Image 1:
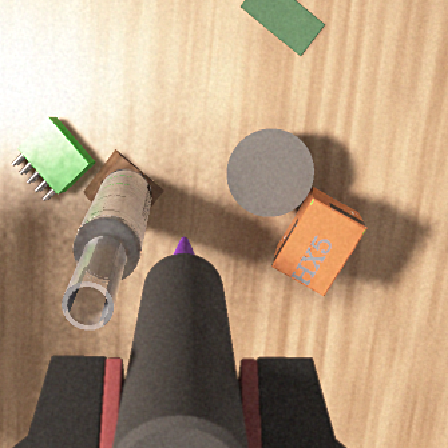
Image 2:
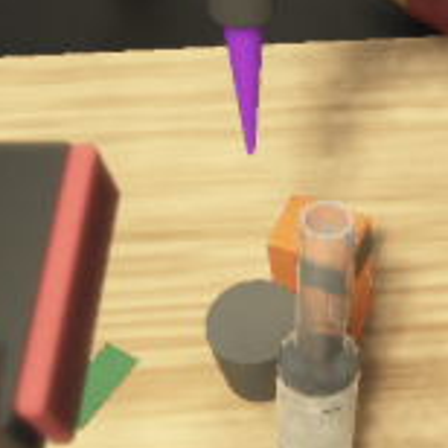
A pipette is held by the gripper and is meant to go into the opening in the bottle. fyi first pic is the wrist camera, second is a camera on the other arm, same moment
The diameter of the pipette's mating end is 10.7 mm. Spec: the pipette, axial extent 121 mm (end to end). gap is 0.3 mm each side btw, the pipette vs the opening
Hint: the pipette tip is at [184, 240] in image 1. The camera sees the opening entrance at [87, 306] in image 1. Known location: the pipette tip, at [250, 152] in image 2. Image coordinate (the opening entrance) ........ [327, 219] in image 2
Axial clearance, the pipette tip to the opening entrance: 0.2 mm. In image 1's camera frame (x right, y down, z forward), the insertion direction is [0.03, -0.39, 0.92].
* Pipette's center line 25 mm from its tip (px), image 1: [183, 265]
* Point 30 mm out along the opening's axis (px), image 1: [72, 350]
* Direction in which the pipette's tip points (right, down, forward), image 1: [0.03, -0.35, 0.94]
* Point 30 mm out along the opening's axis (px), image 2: [332, 128]
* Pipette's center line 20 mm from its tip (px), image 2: [247, 93]
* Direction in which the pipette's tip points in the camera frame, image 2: [-0.06, 0.77, 0.63]
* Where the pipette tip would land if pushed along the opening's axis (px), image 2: [250, 153]
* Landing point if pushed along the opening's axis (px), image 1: [184, 240]
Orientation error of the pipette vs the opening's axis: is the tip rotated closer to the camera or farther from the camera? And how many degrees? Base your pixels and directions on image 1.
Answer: 2° farther
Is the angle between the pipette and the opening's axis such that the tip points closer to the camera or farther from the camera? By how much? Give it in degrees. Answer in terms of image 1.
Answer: 2° farther
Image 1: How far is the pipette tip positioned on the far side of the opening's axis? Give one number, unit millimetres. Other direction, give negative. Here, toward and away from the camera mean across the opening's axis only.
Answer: -23.5
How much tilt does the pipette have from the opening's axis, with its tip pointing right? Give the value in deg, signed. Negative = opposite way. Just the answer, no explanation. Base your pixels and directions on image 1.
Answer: 1
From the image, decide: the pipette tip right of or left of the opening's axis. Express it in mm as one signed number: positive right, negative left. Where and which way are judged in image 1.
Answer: 21.8
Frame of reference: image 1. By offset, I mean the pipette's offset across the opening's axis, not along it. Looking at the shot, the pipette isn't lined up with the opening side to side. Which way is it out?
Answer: Right
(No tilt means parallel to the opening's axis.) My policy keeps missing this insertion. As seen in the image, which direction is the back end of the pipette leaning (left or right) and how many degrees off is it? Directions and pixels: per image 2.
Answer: Left, 3 degrees
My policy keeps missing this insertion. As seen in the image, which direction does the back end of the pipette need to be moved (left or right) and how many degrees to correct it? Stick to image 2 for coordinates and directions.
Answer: Right, 3 degrees
